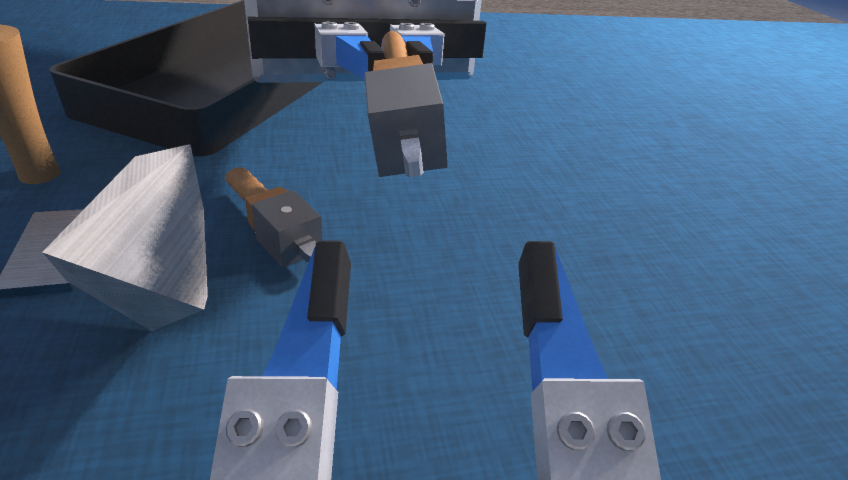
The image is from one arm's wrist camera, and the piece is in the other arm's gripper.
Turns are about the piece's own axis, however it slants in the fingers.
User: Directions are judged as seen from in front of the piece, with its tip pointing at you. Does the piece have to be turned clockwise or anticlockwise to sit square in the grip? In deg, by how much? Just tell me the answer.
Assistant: clockwise, 11°
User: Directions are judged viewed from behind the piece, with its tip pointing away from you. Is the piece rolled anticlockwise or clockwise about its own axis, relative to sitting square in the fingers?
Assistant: clockwise
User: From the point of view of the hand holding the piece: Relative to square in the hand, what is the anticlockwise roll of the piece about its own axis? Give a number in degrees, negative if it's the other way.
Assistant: -11
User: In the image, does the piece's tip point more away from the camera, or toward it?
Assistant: toward
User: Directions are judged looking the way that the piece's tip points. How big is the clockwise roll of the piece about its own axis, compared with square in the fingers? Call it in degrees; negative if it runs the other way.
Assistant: 11
